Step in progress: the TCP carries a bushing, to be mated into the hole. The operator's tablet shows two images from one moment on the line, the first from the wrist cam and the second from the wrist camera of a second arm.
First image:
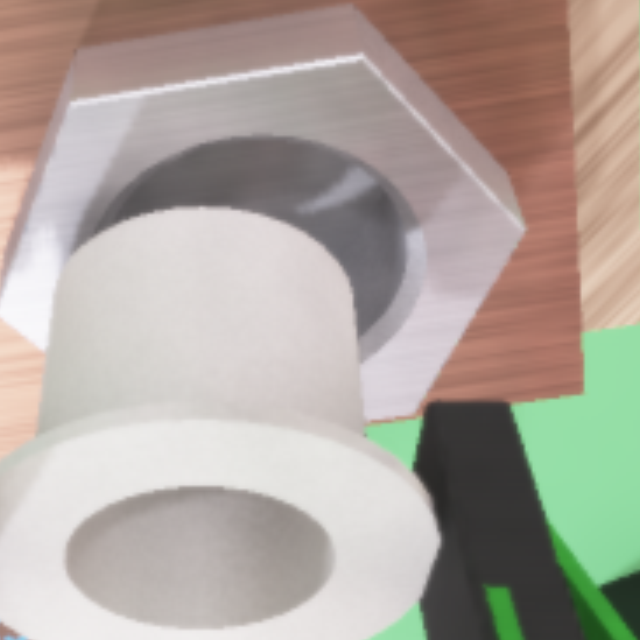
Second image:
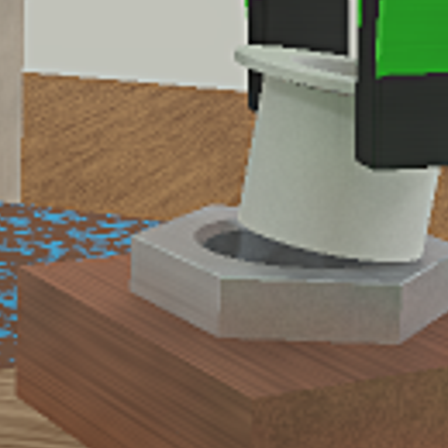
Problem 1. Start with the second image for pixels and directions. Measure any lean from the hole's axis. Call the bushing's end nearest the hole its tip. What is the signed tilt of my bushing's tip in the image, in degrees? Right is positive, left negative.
-8°
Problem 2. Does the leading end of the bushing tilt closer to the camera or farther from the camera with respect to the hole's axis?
Closer
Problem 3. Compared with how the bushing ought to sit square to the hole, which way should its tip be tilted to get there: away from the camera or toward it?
Away from the camera
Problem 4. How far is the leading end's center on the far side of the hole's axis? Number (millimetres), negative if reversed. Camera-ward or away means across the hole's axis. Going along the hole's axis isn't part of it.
-4.4
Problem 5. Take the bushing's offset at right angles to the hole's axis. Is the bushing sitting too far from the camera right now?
No
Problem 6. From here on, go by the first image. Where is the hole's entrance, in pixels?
(257, 273)
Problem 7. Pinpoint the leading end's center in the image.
(203, 311)
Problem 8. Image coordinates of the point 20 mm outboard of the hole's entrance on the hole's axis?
(265, 395)
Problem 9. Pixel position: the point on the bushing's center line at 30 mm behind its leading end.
(200, 537)
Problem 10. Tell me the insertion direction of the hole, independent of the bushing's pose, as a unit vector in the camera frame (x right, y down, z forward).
[-0.04, -0.53, 0.85]
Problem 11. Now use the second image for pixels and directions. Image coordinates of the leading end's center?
(329, 234)
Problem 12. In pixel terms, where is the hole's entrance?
(297, 240)
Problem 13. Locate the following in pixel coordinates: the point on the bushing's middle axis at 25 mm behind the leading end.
(353, 110)
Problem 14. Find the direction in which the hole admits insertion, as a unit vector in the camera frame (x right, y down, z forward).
[-0.03, 0.98, 0.17]
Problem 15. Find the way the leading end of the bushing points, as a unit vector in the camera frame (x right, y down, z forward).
[-0.17, 0.97, 0.15]
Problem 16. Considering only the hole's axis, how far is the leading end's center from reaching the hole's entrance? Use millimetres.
2.7 mm
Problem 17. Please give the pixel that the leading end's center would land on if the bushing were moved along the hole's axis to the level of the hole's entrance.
(328, 248)
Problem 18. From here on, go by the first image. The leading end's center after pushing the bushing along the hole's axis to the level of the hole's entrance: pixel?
(202, 296)
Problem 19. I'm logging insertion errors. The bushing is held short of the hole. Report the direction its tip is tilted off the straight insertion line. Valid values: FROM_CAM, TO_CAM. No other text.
TO_CAM
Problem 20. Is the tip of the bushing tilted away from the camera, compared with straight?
No
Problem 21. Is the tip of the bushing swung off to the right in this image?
Yes.
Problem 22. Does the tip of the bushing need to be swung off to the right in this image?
No.
